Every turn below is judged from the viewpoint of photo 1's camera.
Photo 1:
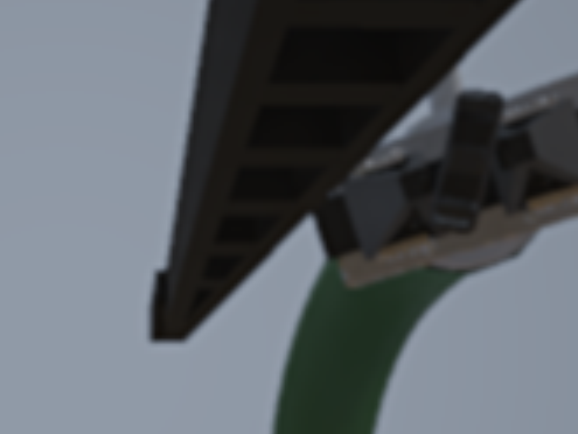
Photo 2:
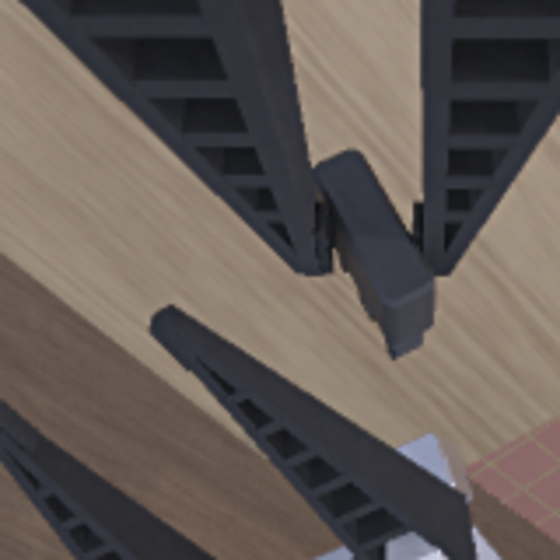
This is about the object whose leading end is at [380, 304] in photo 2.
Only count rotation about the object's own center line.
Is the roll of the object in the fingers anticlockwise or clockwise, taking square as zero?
clockwise
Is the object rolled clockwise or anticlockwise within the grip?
clockwise
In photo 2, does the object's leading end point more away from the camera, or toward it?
away
